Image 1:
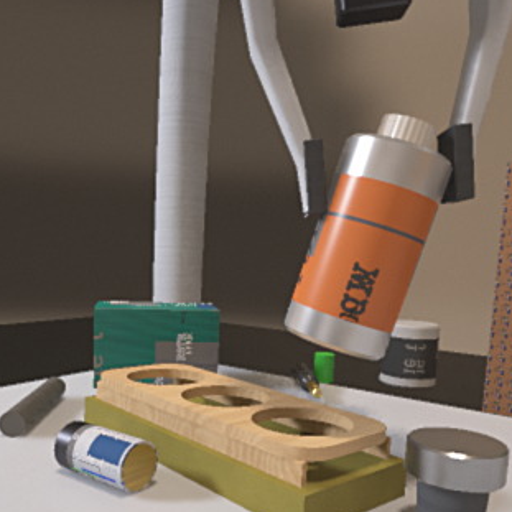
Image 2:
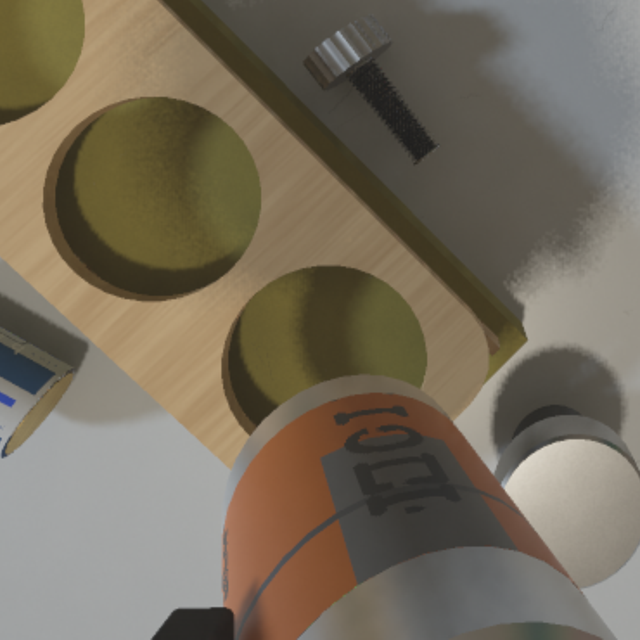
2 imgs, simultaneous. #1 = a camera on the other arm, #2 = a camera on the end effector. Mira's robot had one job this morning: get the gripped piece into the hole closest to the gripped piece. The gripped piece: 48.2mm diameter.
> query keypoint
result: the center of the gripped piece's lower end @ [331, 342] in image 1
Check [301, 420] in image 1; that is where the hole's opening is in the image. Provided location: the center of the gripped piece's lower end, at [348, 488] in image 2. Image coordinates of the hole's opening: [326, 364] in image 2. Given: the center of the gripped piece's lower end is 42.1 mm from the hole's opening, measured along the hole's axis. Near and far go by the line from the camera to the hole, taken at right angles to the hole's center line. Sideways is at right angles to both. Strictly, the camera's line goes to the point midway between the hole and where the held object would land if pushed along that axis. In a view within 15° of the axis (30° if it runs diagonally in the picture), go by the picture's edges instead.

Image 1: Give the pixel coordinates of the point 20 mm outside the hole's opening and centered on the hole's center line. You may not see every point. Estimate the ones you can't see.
[303, 381]

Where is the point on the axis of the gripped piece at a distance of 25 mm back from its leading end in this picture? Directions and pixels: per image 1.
[349, 292]

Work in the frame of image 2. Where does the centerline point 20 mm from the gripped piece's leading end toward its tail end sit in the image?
[365, 535]

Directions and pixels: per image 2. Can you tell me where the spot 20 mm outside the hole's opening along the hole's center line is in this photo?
[312, 391]

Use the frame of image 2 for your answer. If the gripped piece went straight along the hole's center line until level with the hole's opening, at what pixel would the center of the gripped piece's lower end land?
[369, 413]

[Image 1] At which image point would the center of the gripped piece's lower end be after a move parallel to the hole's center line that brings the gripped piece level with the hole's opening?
[326, 429]

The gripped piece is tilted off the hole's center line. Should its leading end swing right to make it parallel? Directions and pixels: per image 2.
Yes

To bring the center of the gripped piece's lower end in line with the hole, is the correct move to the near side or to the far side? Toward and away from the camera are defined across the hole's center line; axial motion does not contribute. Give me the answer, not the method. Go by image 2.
Near side

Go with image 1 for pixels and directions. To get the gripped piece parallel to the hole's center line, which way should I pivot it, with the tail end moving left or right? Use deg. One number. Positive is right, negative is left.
-15

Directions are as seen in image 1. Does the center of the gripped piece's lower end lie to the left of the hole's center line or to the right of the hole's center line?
Right

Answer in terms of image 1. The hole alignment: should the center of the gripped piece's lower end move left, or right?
Left
